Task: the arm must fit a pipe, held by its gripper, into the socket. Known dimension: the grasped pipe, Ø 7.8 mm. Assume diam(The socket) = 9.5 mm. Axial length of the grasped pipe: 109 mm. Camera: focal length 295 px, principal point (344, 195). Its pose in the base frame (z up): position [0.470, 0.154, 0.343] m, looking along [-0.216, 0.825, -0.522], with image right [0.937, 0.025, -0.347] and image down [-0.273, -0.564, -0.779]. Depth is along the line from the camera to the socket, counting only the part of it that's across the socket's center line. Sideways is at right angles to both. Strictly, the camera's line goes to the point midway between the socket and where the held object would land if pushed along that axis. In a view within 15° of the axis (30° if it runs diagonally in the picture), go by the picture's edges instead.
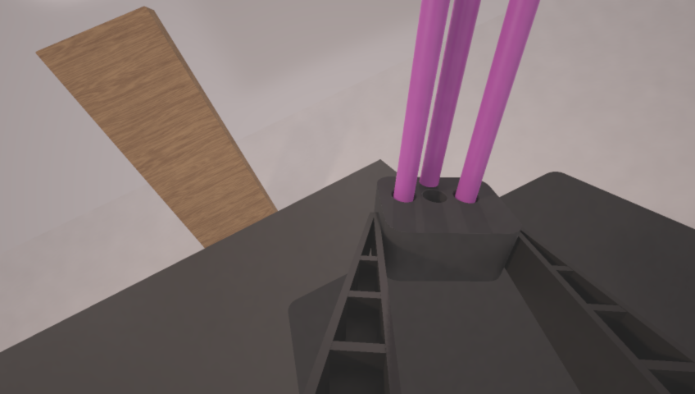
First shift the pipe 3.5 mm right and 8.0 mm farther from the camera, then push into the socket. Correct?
Not yet. That move goes the wrong way. Move the pipe 3.5 mm right and 8.0 mm closer to the camera. Then slide it straight in.
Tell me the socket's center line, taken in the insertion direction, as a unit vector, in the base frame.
[-0.37, -0.03, -0.93]
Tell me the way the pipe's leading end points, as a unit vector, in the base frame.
[-0.37, -0.03, -0.93]
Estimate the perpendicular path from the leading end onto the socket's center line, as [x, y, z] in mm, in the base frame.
[0.8, -8.7, -0.1]
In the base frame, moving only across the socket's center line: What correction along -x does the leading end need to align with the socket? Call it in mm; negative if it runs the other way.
-0.8
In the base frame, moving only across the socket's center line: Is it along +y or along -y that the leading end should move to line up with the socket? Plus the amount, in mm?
-y, 8.7 mm
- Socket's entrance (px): (434, 195)
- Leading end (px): (428, 182)
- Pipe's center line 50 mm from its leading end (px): (456, 51)
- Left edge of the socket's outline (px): (422, 192)
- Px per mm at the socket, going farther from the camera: 1.3
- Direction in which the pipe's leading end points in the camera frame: [-0.03, 0.84, 0.54]
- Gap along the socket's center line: 0.9 mm
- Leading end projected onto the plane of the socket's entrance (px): (428, 184)
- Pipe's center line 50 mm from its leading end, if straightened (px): (456, 51)
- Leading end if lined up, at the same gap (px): (435, 193)
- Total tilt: 0 degrees
